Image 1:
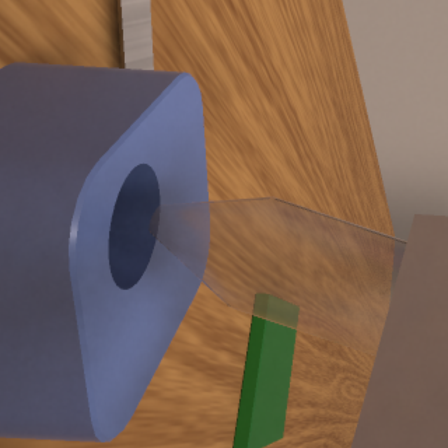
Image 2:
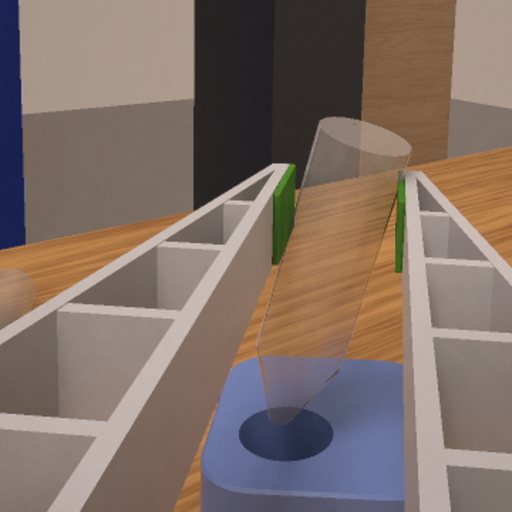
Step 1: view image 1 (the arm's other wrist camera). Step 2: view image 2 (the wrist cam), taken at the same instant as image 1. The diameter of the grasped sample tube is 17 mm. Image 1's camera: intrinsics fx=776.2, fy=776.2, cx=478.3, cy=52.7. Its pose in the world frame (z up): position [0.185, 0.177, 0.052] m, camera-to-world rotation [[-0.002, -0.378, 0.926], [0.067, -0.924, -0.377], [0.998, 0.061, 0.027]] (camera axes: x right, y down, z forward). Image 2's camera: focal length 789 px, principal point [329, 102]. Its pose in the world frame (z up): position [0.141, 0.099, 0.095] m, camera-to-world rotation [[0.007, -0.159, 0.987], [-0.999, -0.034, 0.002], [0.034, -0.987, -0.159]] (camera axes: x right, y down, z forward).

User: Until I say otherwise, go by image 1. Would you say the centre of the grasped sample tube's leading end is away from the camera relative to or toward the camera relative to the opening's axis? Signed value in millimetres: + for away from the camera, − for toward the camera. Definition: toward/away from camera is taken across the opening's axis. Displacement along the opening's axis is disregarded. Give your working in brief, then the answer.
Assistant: Image 1: tip at [156, 218], opening at [136, 225]
Image 2: tip at [279, 417], opening at [286, 432]
Let g be the gap along the axis, d the offset away from image 1's camera, and s the offset downward in image 1
s ≈ -1.2 mm
In image 1 it looks 2.6 mm out along the axis: 0.93 g + 0.36 d = 2.6
In image 2 it looks -1.4 mm across the axis (right is positive): 0.62 d + 0.78 s = -1.4
Solving: g = 3.1 mm, d = -0.7 mm
Final answer: -0.7

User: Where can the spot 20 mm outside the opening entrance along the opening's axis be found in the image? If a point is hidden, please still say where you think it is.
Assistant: [269, 232]

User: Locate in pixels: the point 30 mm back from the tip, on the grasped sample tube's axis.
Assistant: [345, 281]

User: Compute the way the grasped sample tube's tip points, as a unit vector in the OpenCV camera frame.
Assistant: [-0.95, -0.32, -0.01]

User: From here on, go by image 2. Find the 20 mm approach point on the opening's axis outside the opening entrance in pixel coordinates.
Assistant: [288, 337]

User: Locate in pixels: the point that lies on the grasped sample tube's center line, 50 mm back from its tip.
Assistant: [349, 189]

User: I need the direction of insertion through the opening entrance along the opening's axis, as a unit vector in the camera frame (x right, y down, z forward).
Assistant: [-0.03, 0.99, 0.16]

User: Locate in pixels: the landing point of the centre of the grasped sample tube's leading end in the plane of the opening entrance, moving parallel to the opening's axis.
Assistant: [278, 432]

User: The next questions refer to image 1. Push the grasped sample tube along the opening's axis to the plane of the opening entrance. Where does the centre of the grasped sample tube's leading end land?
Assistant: [135, 217]

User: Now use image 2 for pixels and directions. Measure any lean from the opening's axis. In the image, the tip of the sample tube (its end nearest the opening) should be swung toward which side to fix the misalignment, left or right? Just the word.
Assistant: right

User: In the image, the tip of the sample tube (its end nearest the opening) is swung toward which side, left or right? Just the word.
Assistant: left
